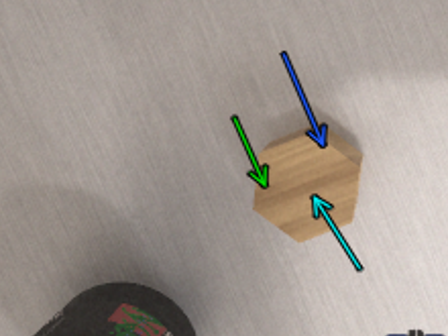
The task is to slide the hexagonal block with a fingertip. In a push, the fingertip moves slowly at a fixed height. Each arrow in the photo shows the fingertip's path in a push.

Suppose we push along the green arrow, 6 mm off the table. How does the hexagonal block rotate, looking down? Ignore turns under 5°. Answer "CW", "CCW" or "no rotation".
CCW

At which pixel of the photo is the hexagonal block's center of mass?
[309, 181]

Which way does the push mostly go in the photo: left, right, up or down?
down

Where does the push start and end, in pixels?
From [234, 118] to [264, 184]
